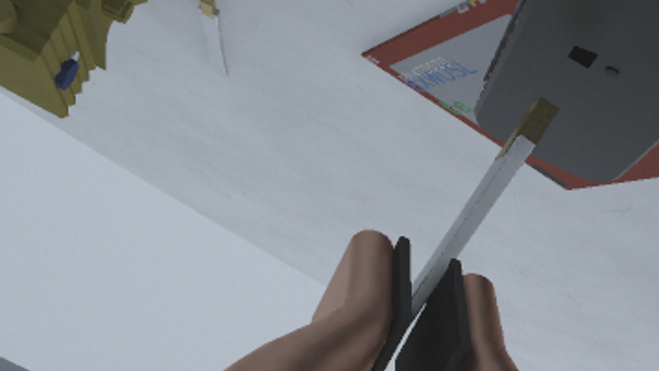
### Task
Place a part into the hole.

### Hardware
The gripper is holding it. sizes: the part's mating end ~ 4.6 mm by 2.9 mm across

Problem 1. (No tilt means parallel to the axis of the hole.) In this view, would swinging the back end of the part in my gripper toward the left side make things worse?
Yes

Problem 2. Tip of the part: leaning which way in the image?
Right

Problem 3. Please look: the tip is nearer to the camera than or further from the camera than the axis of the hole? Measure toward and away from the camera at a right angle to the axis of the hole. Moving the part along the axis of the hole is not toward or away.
further

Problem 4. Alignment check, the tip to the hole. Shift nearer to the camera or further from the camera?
nearer

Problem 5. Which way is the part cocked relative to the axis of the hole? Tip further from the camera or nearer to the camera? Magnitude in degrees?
1° further

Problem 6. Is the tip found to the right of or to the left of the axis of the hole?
left
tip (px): (545, 106)
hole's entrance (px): (582, 56)
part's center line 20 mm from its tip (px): (467, 222)
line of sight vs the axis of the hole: 63°
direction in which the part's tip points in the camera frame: [0.56, -0.77, 0.32]
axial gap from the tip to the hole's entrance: 6.1 mm
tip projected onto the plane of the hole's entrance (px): (560, 69)
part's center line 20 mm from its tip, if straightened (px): (490, 235)
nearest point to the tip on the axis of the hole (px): (566, 94)
